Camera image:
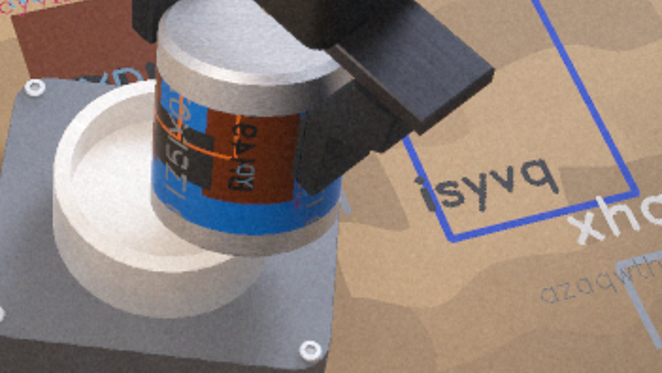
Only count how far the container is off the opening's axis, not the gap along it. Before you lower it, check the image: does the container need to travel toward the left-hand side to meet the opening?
Yes

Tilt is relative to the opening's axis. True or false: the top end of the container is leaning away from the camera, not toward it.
True

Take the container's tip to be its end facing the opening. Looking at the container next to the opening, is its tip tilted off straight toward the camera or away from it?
Its tip is tilted off toward the camera.

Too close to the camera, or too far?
Too close.
